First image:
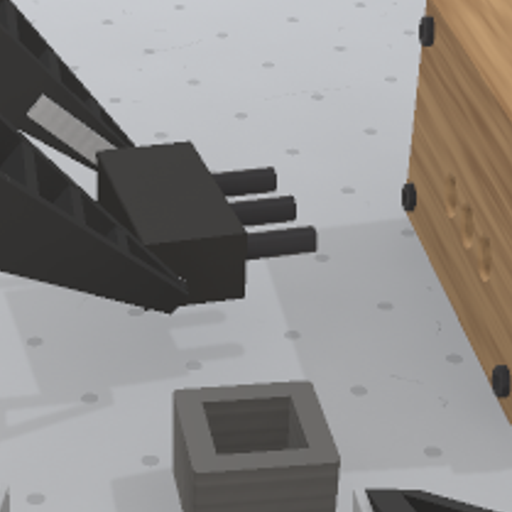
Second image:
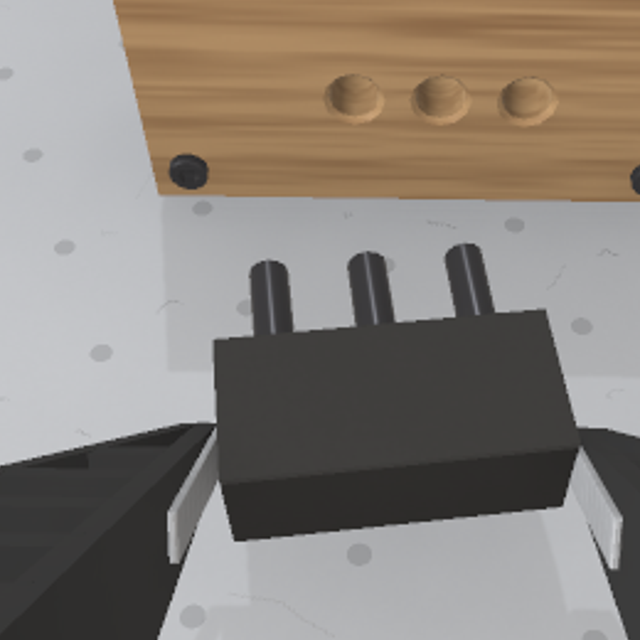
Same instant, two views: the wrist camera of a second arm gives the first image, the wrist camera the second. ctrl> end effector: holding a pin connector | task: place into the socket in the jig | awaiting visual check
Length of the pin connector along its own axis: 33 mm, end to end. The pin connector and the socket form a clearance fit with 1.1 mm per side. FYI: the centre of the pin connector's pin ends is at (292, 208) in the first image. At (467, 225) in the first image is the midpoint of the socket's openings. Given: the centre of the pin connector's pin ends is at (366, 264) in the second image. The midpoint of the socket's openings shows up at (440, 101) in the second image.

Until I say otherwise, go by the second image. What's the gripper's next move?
Tilt the pin connector's back end 8 deg left, pivoting on its leading end. Shift the pin connector 10 mm right. Then guide it straight in.
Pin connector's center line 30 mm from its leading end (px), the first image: (135, 226)
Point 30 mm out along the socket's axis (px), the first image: (305, 233)
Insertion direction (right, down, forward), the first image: [0.99, -0.07, 0.11]
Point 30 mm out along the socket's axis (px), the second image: (444, 263)
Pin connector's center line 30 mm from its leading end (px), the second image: (398, 472)
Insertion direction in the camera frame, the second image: [0.01, -0.84, 0.54]
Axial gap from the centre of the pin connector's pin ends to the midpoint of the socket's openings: 30 mm
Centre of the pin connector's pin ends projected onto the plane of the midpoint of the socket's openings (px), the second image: (371, 99)
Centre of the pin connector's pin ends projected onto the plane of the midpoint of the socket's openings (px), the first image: (453, 200)
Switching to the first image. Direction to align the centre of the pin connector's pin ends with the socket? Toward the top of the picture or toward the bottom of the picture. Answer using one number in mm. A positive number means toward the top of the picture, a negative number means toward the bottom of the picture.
-5
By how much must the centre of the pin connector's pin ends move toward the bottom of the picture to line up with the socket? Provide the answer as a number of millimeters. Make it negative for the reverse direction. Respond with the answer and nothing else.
5
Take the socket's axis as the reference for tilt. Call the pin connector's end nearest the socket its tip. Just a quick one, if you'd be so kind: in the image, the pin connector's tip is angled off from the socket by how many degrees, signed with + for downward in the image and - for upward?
-4°
